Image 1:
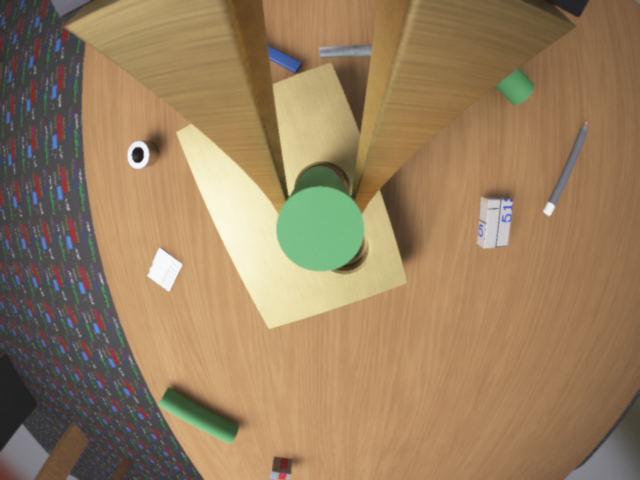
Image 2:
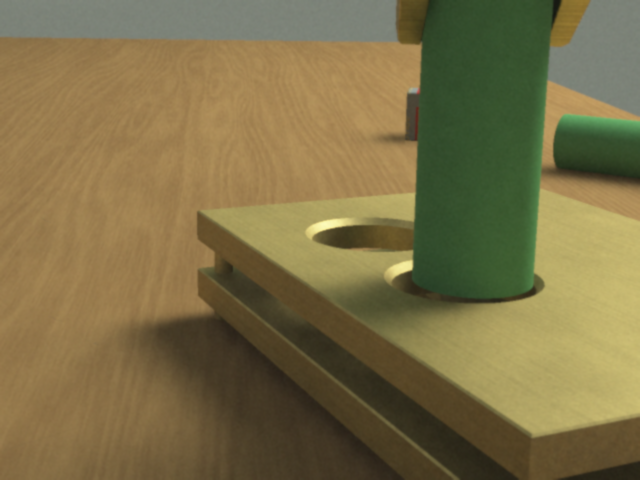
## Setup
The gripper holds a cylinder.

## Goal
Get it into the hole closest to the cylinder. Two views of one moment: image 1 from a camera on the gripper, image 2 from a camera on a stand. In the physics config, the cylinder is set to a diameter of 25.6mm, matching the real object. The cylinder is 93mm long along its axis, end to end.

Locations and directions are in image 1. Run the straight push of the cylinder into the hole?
Yes. It's lined up and straight, so slide it straight in.
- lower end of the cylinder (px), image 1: (319, 187)
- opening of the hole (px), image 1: (322, 189)
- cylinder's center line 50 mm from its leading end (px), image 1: (319, 202)
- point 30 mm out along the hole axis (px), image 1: (322, 198)
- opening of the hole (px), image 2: (463, 278)
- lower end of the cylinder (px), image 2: (472, 280)
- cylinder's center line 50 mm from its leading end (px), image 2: (485, 42)
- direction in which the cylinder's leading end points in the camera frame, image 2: [-0.02, 0.97, 0.25]
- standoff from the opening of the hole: 0.2 mm
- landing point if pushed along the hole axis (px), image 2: (472, 280)
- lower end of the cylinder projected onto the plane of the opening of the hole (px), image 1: (319, 187)
